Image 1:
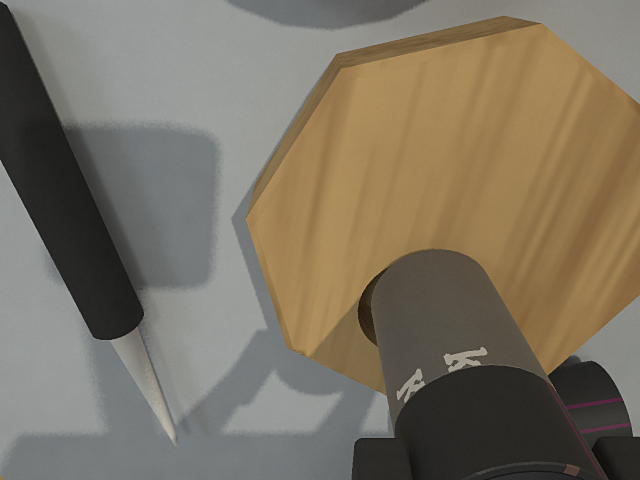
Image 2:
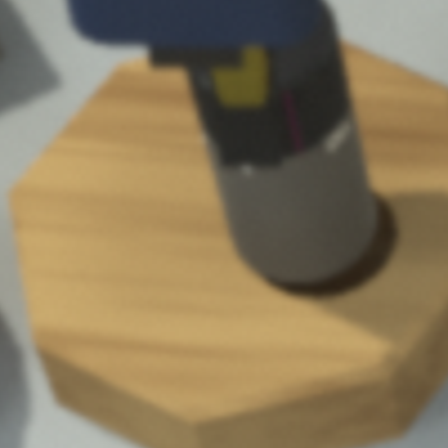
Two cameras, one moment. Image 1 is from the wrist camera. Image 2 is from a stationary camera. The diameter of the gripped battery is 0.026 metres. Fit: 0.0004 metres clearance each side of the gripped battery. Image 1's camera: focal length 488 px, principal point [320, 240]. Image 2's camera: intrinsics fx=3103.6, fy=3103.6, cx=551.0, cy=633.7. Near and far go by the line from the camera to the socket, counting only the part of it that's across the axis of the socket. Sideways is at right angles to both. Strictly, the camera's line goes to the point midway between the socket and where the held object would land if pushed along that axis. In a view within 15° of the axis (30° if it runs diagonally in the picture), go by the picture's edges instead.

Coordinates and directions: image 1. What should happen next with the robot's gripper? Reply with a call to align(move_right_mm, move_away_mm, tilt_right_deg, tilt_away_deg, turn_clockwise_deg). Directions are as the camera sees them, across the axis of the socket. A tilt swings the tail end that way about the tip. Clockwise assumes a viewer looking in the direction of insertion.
align(-3.3, 2.2, 0, 0, 0)
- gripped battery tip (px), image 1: [430, 300]
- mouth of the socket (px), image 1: [418, 309]
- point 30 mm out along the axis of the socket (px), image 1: [452, 417]
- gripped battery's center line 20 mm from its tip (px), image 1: [454, 365]
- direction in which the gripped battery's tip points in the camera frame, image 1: [-0.02, -0.48, 0.88]
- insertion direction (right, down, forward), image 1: [-0.02, -0.48, 0.88]
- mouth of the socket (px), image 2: [322, 237]
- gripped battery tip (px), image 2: [303, 224]
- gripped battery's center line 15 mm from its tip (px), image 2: [290, 171]
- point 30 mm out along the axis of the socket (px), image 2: [296, 127]
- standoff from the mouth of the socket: 1 mm
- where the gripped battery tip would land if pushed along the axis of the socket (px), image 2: [304, 228]
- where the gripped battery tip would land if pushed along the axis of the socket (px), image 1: [429, 297]
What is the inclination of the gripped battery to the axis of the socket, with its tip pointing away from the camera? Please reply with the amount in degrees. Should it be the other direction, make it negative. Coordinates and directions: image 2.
0
